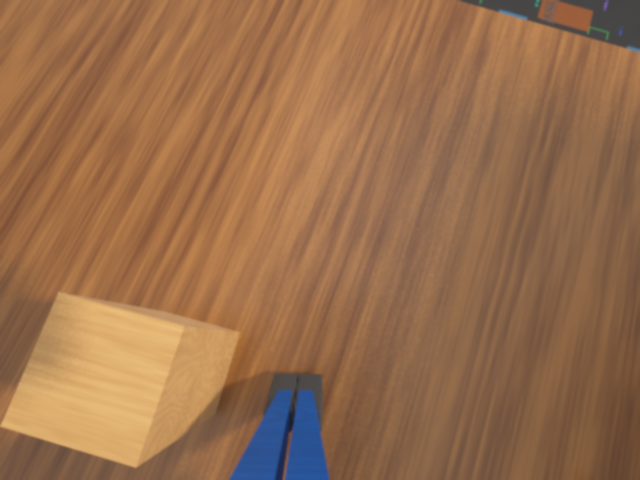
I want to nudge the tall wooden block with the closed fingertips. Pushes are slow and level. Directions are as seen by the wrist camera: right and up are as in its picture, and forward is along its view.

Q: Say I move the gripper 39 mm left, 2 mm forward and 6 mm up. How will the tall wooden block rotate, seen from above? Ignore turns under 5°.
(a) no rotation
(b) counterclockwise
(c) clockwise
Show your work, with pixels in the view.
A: The push goes from (298, 382) to (205, 366).
In the view, it goes mostly left.
The center of mass is at (153, 366). Projected to the push's height, it's at (184, 361).
The push's line passes through the center of mass.
Pushing left, through the center of mass, slides it with almost no turn.
Answer: a
